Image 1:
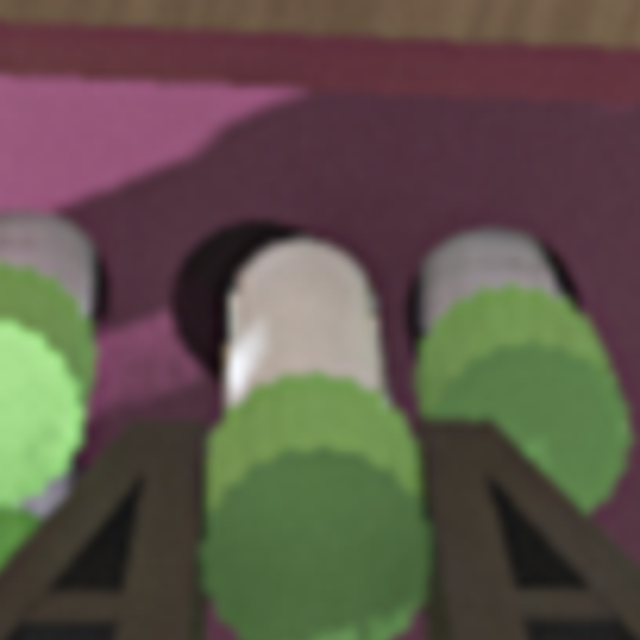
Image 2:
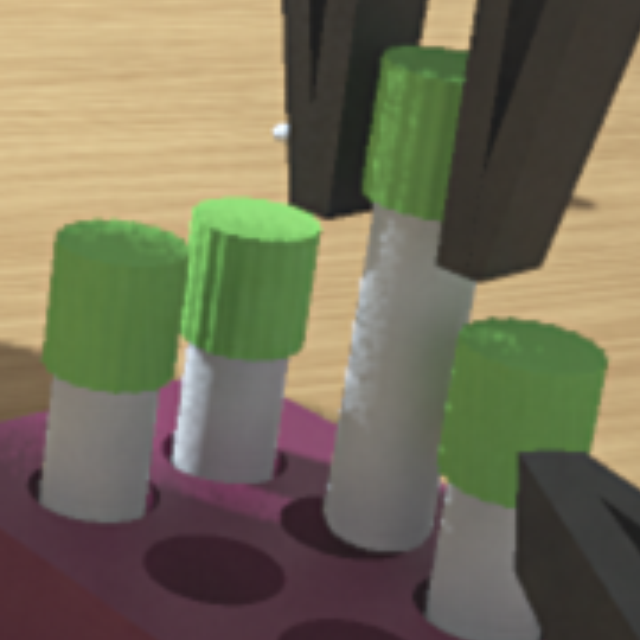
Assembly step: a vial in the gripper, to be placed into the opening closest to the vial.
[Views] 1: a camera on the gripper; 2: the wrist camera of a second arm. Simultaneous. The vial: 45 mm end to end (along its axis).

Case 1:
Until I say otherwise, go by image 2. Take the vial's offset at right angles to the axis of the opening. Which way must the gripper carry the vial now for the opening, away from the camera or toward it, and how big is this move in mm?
Away from the camera, 2 mm.

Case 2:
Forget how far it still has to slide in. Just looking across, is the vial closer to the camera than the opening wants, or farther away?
closer

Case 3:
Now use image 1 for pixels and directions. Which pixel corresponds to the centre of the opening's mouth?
(257, 304)

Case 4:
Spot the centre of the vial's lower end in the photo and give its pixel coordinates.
(302, 306)

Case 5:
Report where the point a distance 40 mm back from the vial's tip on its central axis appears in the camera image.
(315, 523)

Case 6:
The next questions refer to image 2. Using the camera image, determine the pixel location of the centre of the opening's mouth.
(346, 526)

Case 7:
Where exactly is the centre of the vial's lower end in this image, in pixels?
(376, 527)

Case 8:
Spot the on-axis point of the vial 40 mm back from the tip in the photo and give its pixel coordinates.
(447, 116)

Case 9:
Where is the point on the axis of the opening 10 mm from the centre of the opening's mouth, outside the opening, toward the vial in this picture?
(361, 429)

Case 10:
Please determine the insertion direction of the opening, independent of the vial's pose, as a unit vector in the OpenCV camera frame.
[-0.10, 0.95, 0.29]

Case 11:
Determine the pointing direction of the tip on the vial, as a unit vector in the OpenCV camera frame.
[-0.11, 0.95, 0.29]

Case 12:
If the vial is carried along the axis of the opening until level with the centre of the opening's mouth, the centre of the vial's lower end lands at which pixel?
(374, 540)

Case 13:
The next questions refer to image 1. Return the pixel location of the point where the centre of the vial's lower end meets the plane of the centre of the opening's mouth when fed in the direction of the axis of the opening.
(301, 300)
